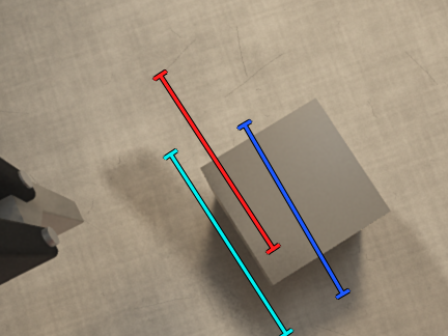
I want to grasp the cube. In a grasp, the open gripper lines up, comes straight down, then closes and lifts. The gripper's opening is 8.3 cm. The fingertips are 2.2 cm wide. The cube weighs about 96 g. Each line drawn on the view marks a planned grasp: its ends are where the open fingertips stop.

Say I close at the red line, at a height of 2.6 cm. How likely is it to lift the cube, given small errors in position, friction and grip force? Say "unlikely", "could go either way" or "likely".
unlikely
